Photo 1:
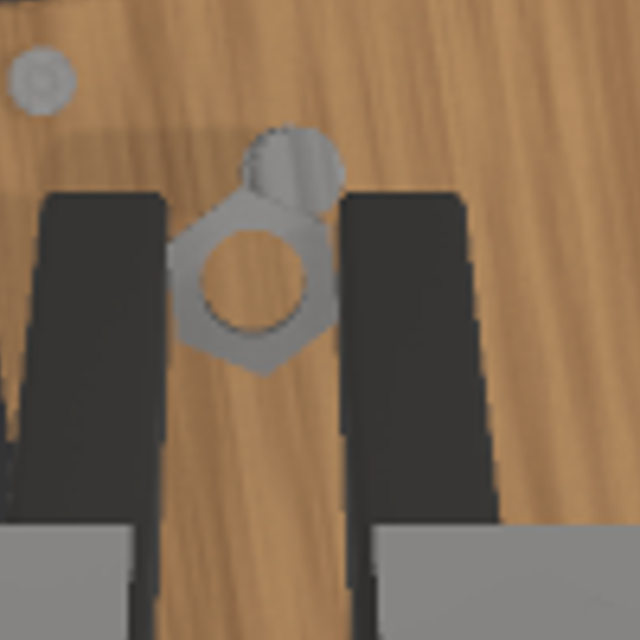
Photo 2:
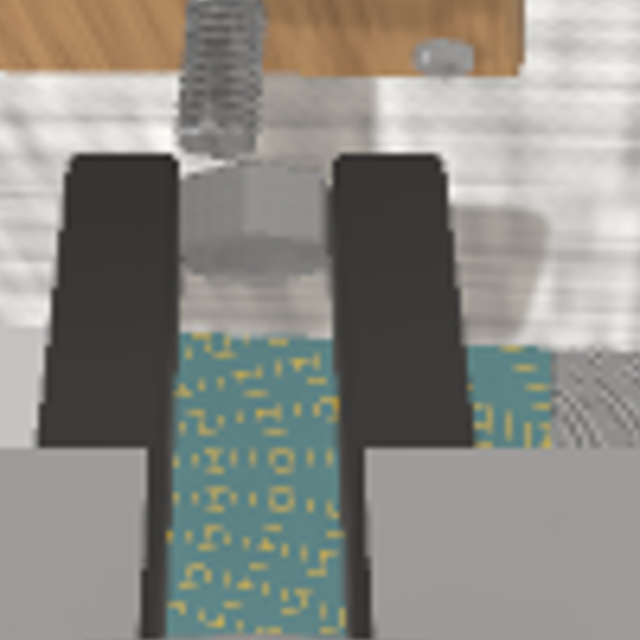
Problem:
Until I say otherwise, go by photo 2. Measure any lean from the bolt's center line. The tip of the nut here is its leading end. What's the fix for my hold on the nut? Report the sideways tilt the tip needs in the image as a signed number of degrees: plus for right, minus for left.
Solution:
4.3°

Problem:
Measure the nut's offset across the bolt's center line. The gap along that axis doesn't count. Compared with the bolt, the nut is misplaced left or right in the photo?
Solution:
Right

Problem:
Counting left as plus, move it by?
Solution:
3.0 mm

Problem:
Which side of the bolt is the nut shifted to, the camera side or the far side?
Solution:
The camera side, 6.3 mm.
